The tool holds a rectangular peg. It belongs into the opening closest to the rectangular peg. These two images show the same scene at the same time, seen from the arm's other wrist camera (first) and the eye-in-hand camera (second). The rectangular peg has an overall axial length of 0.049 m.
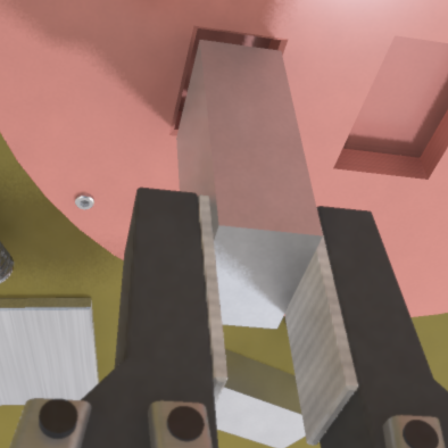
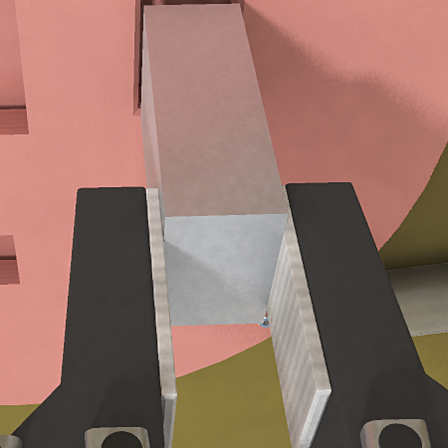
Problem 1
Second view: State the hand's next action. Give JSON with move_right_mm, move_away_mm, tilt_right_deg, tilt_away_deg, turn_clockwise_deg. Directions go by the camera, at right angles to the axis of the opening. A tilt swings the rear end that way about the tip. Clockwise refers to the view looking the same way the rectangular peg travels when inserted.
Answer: {"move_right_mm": 0.0, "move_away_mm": 0.0, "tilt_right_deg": 0, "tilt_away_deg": 0, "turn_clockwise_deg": 0}
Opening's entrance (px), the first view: (225, 89)
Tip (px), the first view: (226, 96)
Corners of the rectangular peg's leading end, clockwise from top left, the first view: (199, 39), (281, 50), (249, 146), (176, 138)
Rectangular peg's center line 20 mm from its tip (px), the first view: (234, 161)
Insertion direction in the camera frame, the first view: [-0.03, -0.77, 0.64]
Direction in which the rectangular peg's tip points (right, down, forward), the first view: [-0.03, -0.77, 0.64]
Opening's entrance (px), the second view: (185, 56)
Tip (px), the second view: (187, 64)
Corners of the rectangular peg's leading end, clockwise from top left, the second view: (143, 5), (239, 3), (225, 116), (140, 118)
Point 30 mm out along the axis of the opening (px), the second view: (202, 170)
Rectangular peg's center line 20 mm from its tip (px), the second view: (198, 138)
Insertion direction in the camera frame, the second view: [-0.04, -0.77, 0.64]
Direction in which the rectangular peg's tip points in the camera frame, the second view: [-0.04, -0.77, 0.64]
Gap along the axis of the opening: 2 mm
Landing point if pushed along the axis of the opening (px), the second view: (185, 56)
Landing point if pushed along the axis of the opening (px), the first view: (225, 89)
